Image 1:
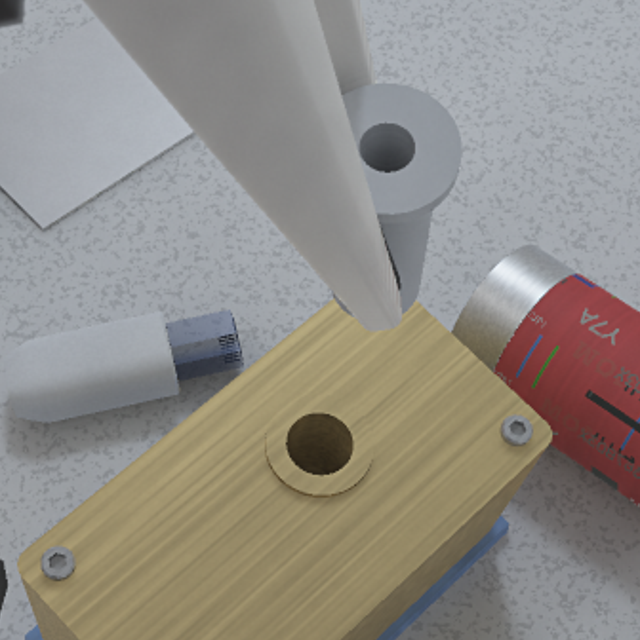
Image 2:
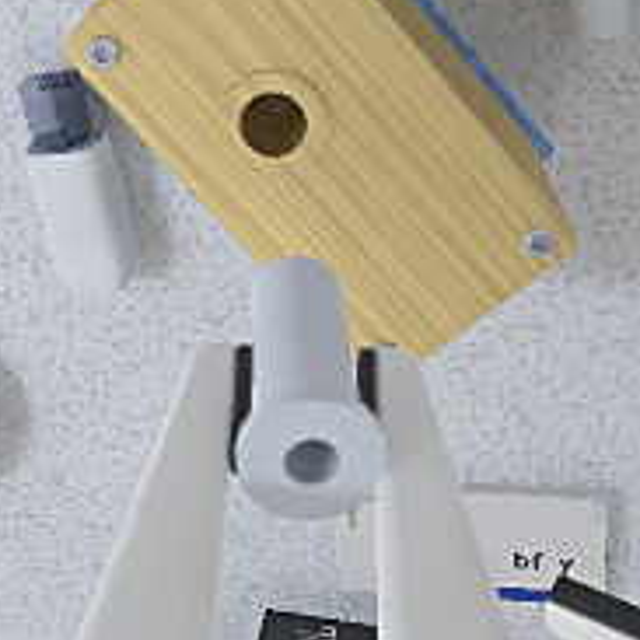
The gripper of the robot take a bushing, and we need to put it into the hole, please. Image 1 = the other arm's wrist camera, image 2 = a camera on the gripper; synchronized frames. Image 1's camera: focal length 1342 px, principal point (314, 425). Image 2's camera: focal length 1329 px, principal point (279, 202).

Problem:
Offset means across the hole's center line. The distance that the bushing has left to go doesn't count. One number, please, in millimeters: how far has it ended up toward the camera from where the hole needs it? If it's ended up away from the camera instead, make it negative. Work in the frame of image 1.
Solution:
+5.0 mm
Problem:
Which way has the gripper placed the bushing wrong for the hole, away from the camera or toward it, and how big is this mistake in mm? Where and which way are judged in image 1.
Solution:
Toward the camera, 5.0 mm.
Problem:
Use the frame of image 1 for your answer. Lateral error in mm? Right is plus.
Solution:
1.4 mm
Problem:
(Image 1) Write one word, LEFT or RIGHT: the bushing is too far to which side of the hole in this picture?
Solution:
RIGHT
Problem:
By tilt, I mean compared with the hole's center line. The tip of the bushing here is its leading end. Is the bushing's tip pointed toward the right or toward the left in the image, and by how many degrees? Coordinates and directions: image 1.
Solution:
Toward the right, 4.6°
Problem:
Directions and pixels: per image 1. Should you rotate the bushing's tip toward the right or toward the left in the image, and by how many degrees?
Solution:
Toward the left, 4.6°
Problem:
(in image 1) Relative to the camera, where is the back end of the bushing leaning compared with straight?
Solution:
Toward the camera
